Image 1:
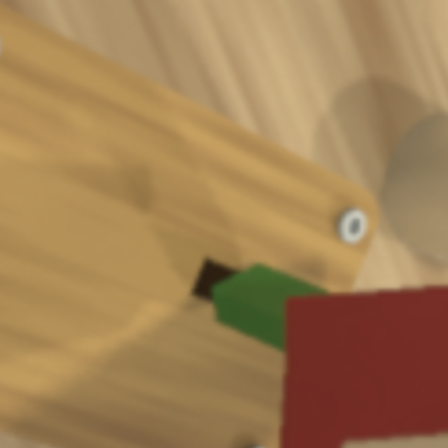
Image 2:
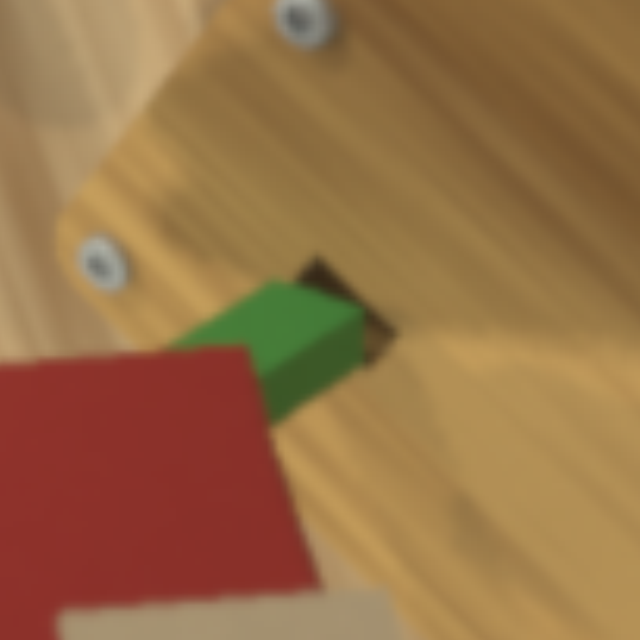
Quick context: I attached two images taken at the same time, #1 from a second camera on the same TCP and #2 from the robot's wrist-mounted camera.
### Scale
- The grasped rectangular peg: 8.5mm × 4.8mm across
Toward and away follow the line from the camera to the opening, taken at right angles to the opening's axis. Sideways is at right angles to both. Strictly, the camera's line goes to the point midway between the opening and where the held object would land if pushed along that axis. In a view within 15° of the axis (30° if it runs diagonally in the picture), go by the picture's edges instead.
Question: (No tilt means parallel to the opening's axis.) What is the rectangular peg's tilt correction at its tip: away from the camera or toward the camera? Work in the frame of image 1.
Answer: The tip needs 9° away from the camera.
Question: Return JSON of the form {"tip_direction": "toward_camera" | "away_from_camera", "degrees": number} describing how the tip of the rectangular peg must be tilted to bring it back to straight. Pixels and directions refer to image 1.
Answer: {"tip_direction": "away_from_camera", "degrees": 9}
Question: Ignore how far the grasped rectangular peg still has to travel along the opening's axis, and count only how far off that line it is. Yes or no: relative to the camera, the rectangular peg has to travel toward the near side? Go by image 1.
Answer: Yes
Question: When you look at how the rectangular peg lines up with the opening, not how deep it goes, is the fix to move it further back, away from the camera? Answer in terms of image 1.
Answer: No
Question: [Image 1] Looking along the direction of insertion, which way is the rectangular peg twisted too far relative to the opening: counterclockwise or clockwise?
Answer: counterclockwise
